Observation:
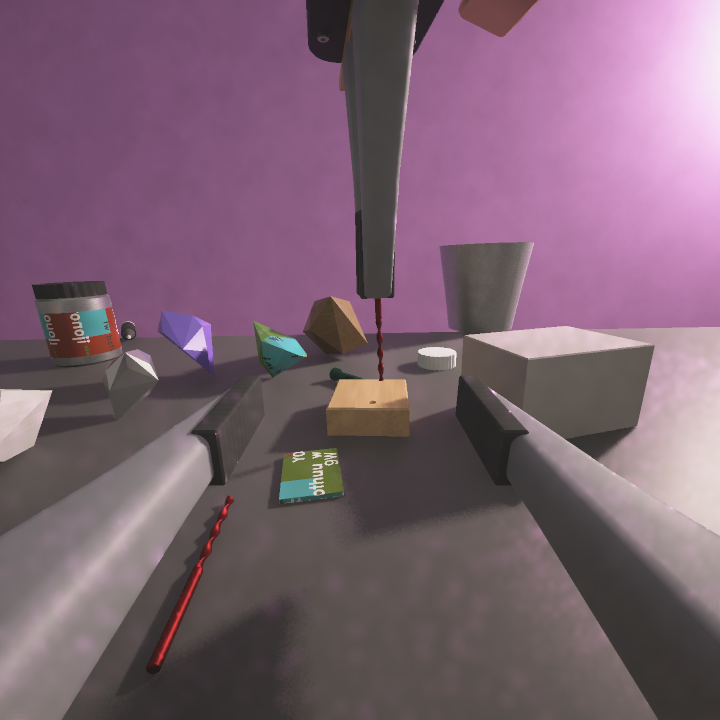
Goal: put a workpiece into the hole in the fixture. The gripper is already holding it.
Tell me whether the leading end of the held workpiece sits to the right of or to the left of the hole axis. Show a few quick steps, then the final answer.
Lower end at (381, 380), hole at (372, 402)
Gap along the axis ≈ 12.1 mm
Pushed straight in, it lands at (381, 402)
Its miss has a component of 9.2 px to the right
Scale that way ≈ 1.95 px/mm
Offset = 9.2 / 1.95 = 4.7 mm
=> Right
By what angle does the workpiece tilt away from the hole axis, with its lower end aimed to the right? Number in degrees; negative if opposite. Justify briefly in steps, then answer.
Lower end at (381, 380)
30 mm back along its center line: (378, 320)
If it were straight, that would be at (380, 321)
The difference has a component of 1.7 px to the left
At about 2.09 px/mm, that's 1.7 / 2.09 = 0.8 mm
Its top leans asin(0.8 / 30) = 2° that way, so its lower end points to the right
=> 2
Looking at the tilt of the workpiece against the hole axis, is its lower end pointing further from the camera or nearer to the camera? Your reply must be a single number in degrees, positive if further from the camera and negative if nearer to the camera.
-5
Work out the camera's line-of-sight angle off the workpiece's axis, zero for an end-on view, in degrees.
75
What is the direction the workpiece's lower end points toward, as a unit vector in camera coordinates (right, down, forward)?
[0.05, 0.98, 0.19]
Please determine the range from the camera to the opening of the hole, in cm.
17.7 cm
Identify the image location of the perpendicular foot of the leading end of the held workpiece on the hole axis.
(371, 380)
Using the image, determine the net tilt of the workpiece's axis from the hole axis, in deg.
5
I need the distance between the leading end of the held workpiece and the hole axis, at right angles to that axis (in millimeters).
4.8
